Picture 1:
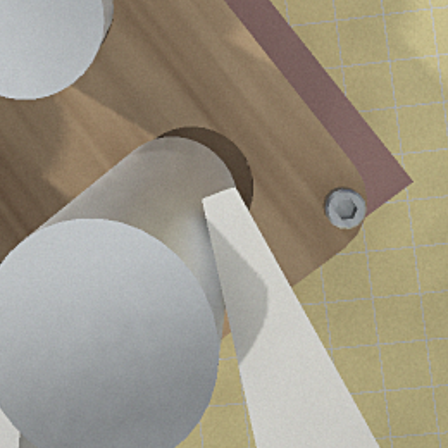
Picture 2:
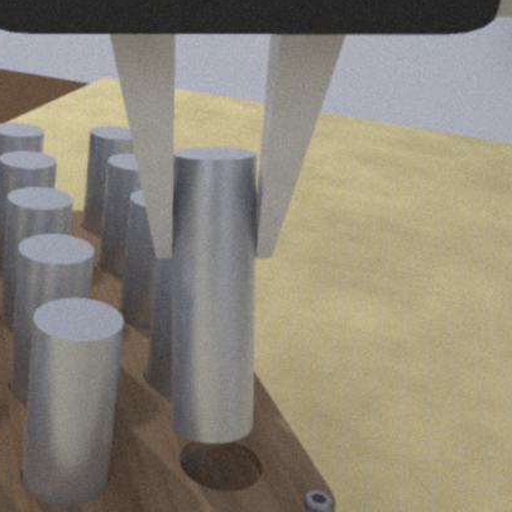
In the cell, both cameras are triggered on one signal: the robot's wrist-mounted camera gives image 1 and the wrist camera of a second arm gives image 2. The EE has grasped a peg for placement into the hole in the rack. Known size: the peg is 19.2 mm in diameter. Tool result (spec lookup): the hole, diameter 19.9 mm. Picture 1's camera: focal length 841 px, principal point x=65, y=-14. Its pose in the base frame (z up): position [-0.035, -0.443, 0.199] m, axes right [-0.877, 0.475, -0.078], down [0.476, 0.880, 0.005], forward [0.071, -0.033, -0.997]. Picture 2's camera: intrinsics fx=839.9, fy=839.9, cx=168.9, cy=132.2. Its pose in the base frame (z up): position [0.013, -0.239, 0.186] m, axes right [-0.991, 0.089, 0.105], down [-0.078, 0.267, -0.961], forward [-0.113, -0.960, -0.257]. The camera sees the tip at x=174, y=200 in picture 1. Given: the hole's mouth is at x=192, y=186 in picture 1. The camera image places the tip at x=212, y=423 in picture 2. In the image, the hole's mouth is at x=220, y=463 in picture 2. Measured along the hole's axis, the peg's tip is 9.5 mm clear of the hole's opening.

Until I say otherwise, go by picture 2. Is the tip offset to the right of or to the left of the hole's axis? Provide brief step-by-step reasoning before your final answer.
Tip at x=212, y=423, hole at x=220, y=463
Gap along the axis ≈ 9.5 mm
Pushed straight in, it lands at x=207, y=457
Its miss has a component of 13.9 px to the left
Scale that way ≈ 4.21 px/mm
Offset = 13.9 / 4.21 = 3.3 mm
Answer: left
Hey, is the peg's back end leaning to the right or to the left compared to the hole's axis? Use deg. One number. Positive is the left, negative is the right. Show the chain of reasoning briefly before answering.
Tip at x=212, y=423
50 mm back along its center line: x=213, y=216
If it were straight, that would be at x=238, y=226
The difference has a component of 26.5 px to the left
At about 4.45 px/mm, that's 26.5 / 4.45 = 6.0 mm
Its back end leans asin(6.0 / 50) = 7° that way, so its tip points to the right
Answer: 7
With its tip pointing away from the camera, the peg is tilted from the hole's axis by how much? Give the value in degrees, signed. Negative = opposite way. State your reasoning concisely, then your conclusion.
If it were straight, the peg would be seen about 57° from end-on
It's seen about 63° from end-on
Its back end leans 63 - 57 = 6° further from the camera, so its tip points nearer to the camera
Answer: -6
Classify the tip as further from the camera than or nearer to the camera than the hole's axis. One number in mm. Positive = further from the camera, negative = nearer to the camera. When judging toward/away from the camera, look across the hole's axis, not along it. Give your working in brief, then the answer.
Picture 2: tip at x=212, y=423, hole at x=220, y=463
Picture 1: tip at x=174, y=200, hole at x=192, y=186
Let g be the gap along the axis, d the offset away from picture 2's camera, and s the offset to the right in picture 2
s ≈ -3.3 mm
In picture 2 it looks 8.4 mm out along the axis: 0.81 g + 0.58 d + 0.01 s = 8.4
In picture 1 it looks 1.2 mm out along the axis: 0.24 g - 0.97 d + 0.02 s = 1.2
Solving: g = 9.6 mm, d = 1.1 mm
Answer: 1.1
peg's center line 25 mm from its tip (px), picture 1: x=154, y=234
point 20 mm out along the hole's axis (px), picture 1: x=202, y=221
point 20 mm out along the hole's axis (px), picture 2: x=231, y=389
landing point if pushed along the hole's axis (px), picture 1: x=171, y=185
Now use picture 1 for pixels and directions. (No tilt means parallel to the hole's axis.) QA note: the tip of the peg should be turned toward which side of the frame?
Left
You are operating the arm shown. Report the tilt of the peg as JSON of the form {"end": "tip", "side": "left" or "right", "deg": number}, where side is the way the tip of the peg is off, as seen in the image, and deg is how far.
{"end": "tip", "side": "right", "deg": 8}
